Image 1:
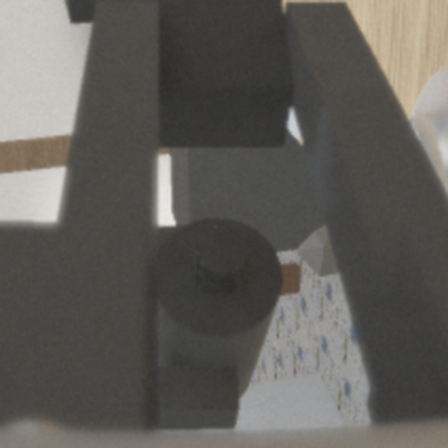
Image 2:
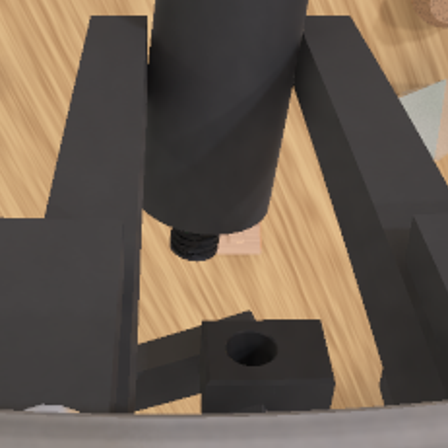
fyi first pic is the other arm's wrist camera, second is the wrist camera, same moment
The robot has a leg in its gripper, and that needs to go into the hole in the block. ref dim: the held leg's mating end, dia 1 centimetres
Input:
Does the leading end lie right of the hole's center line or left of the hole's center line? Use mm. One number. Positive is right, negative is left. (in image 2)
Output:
-13.7

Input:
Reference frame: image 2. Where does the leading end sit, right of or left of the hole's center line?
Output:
Left

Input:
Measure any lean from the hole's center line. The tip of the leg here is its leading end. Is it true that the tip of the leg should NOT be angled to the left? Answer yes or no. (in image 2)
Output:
yes

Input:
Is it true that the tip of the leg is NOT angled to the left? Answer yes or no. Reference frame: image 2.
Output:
no
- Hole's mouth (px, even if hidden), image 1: (220, 103)
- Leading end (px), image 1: (222, 248)
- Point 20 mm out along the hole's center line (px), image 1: (214, 170)
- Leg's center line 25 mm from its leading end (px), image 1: (214, 299)
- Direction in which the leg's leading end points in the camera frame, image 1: [0.01, -0.61, -0.79]
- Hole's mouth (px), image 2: (251, 347)
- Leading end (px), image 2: (193, 247)
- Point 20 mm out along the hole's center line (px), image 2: (259, 275)
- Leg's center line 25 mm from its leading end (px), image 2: (210, 137)
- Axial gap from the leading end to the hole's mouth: 26.1 mm
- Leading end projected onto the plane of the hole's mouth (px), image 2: (187, 343)
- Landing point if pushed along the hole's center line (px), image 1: (231, 167)

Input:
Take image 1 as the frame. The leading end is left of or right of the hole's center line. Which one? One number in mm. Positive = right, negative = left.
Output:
2.9

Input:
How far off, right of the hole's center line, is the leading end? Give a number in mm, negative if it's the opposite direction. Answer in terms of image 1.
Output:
2.9
